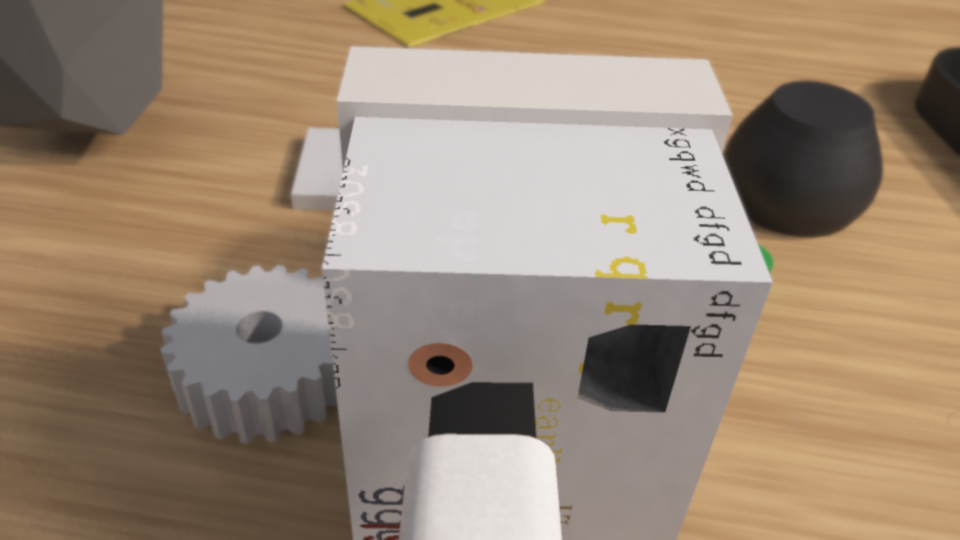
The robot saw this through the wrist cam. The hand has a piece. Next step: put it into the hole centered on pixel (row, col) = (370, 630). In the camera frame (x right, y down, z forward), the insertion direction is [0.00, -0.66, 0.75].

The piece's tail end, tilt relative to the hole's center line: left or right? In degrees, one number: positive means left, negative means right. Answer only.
-0.2
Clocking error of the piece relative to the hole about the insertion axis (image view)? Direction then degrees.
CCW 2.3 deg
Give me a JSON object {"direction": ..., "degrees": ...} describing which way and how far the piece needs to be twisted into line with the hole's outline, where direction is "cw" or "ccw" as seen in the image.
{"direction": "cw", "degrees": 2.3}
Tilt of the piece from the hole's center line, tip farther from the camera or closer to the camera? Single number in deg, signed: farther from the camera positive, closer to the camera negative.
6.1
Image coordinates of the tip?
(481, 430)
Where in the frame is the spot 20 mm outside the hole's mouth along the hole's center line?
(651, 489)
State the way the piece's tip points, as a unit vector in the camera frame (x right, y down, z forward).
[0.01, -0.58, 0.82]
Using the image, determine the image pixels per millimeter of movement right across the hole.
7.0
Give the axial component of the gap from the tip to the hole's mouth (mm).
10.3 mm
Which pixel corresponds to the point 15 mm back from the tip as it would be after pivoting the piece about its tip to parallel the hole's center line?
(481, 529)
